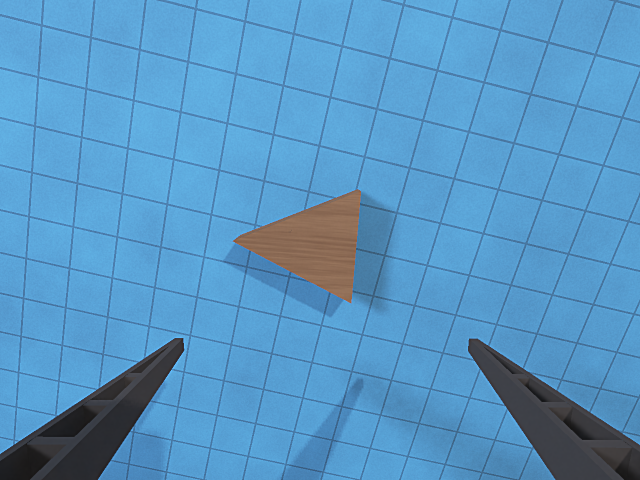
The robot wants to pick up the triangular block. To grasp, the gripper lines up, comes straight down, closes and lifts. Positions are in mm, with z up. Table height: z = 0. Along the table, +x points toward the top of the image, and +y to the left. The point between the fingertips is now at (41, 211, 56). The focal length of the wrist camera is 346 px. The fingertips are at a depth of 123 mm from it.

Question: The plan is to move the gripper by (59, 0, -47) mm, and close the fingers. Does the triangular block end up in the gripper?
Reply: No
